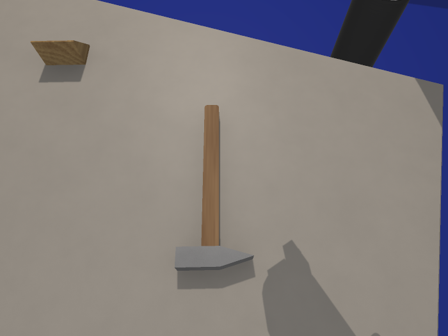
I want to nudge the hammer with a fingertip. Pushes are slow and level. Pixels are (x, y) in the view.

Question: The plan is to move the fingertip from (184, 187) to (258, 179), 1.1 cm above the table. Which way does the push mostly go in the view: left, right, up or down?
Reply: right

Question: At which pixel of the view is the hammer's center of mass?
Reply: (208, 245)

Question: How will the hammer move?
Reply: It slides, and turns clockwise by about 45° (seen from above).
